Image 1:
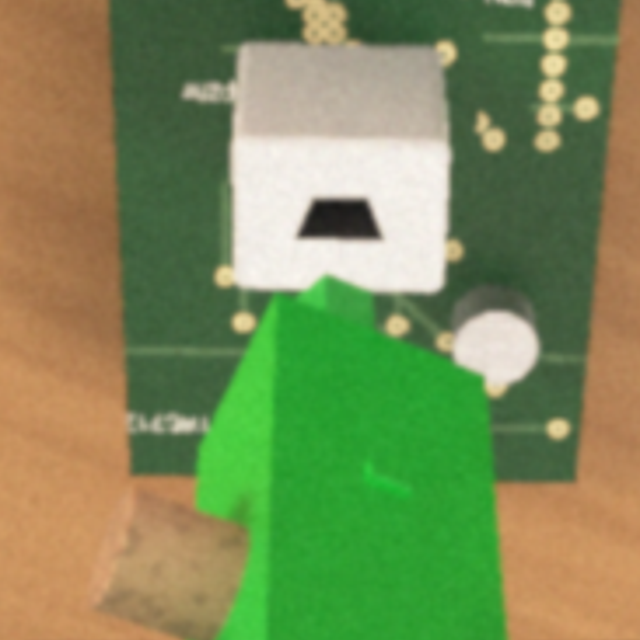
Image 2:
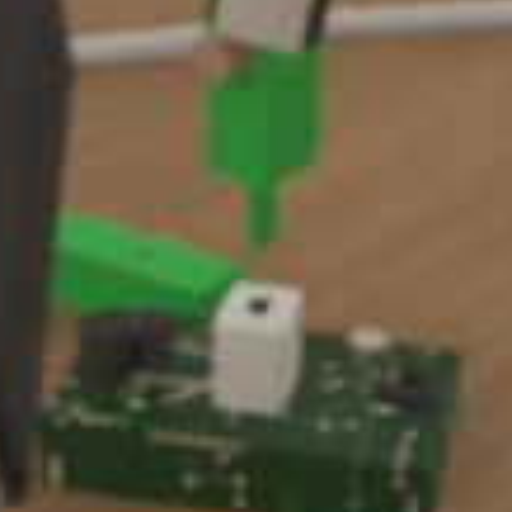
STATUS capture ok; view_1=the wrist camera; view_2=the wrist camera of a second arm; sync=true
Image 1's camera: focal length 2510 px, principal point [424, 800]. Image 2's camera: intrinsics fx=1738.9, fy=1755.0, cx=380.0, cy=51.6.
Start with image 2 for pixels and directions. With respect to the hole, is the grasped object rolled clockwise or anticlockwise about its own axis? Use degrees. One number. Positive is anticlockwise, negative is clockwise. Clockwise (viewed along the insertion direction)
-23

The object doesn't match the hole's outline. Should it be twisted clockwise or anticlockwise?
anticlockwise

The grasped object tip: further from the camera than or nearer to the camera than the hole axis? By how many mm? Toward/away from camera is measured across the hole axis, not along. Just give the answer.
0.0 mm

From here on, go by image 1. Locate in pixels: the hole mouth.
[340, 218]

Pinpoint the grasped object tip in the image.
[340, 296]

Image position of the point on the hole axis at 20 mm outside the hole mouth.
[341, 399]

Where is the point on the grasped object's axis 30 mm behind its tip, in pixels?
[342, 615]

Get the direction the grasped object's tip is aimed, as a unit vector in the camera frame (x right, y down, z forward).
[-0.03, -0.66, 0.75]

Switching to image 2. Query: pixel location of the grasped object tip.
[258, 245]

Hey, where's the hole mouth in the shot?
[258, 306]

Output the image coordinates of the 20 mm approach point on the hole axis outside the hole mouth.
[262, 175]

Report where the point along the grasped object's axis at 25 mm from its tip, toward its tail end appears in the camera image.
[263, 76]

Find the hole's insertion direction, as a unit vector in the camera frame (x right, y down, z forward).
[-0.05, 0.93, 0.36]

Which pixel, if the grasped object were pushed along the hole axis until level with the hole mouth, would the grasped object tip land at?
[257, 305]

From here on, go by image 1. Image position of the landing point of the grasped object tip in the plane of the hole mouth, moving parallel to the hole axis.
[339, 216]

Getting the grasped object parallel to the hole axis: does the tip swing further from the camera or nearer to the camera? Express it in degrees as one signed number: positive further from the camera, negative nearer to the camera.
0

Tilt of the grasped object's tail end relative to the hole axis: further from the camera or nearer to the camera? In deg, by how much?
0 degrees
